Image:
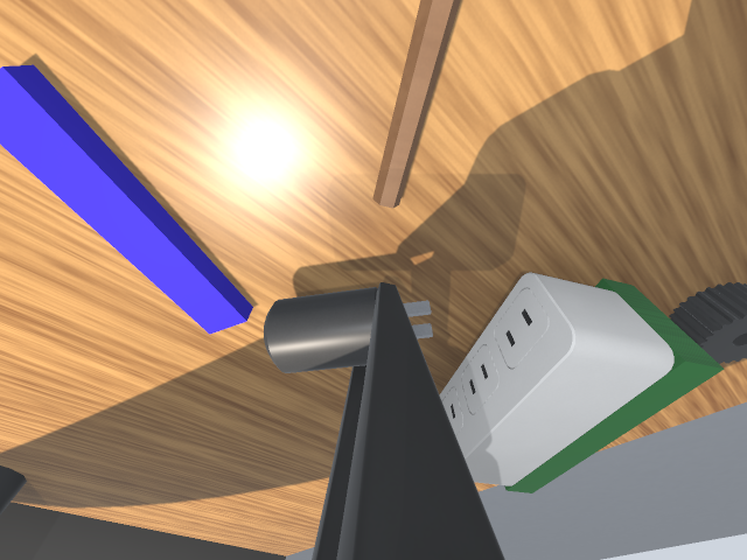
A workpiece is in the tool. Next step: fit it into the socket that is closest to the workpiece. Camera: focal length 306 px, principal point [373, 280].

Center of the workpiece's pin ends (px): [431, 318]
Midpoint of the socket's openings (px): [518, 328]
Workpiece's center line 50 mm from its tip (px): [309, 332]
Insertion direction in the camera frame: [0.97, 0.20, 0.15]
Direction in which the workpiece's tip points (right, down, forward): [0.99, -0.13, -0.11]
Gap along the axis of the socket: 38 mm
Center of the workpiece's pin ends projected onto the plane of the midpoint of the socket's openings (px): [516, 335]
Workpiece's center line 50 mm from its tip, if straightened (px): [304, 294]
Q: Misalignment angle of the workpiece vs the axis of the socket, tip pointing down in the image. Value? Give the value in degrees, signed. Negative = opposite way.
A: -18
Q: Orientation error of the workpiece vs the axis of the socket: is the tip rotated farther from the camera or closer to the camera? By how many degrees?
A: Closer, 17 degrees
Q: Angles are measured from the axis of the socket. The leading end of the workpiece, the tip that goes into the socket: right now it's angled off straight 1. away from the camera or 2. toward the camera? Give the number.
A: 2
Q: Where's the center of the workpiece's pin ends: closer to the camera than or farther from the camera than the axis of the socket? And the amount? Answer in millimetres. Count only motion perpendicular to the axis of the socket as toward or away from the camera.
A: Farther, 1 mm
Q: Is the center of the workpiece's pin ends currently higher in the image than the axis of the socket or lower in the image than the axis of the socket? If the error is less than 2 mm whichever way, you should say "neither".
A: Lower
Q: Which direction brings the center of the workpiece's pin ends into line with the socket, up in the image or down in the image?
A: Up
